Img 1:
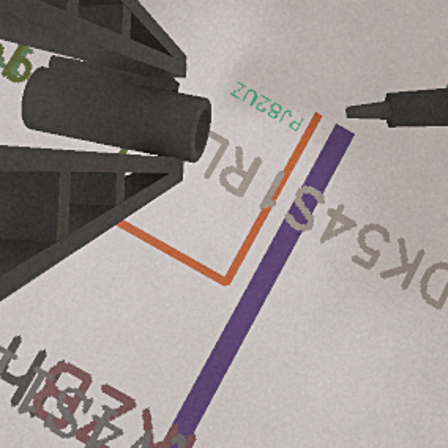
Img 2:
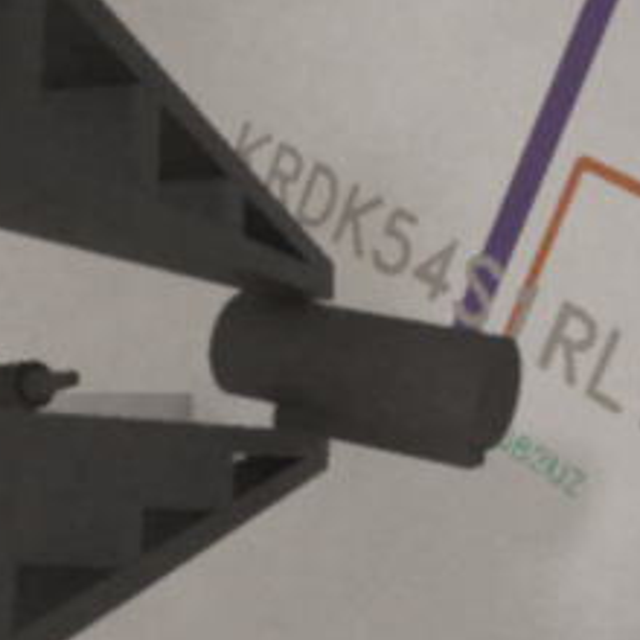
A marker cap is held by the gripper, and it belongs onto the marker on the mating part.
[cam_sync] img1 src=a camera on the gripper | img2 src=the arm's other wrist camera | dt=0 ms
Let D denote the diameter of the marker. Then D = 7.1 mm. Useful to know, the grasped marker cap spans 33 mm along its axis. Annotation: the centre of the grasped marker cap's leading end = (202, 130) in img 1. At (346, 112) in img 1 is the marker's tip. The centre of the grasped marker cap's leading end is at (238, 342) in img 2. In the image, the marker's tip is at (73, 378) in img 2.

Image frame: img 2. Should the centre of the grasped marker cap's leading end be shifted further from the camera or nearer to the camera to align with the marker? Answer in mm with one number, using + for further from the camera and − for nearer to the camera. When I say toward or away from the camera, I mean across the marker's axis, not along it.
-2.9

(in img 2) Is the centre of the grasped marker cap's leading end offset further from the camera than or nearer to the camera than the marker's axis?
further

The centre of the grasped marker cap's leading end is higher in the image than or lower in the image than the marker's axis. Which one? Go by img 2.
higher

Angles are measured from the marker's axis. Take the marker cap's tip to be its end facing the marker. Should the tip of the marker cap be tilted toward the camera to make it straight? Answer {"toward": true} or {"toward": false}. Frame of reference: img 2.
{"toward": false}

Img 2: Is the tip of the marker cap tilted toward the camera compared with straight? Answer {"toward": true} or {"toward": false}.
{"toward": true}

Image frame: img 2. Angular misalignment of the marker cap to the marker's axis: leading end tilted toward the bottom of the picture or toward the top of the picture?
up

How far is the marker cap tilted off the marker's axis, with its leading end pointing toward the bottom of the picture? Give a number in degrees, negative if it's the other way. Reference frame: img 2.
-17.0
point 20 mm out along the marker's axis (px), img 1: (236, 118)
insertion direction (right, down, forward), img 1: [1.00, -0.05, 0.08]
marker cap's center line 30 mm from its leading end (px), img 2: (476, 388)
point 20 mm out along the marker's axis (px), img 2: (183, 361)
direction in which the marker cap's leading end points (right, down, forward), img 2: [-0.91, -0.16, 0.39]
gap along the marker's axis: 26.4 mm
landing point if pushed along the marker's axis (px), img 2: (90, 366)
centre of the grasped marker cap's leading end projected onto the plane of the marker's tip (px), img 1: (345, 122)

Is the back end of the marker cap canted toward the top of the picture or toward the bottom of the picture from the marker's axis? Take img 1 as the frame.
up

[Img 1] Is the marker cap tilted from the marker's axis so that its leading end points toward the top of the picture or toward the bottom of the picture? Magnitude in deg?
down, 13.9°
